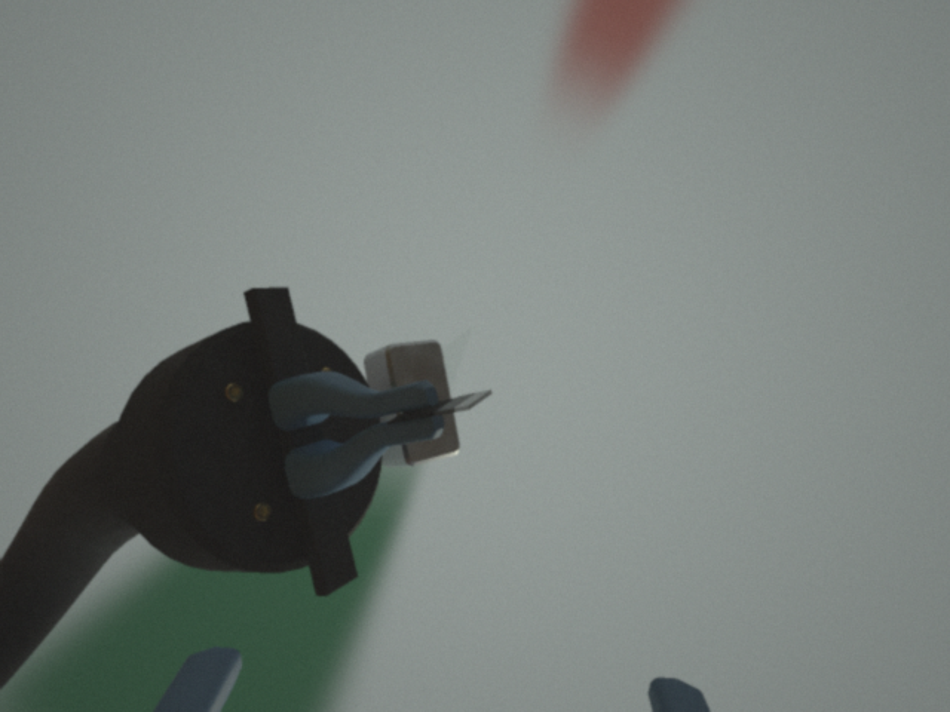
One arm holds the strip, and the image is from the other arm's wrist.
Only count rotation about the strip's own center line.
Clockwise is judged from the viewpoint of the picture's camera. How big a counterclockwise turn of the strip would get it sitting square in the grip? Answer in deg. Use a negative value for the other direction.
-11

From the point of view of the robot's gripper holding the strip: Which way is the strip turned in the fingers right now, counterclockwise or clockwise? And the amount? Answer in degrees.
11° clockwise

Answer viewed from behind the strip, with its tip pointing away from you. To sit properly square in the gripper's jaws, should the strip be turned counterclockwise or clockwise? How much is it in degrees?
11° counterclockwise
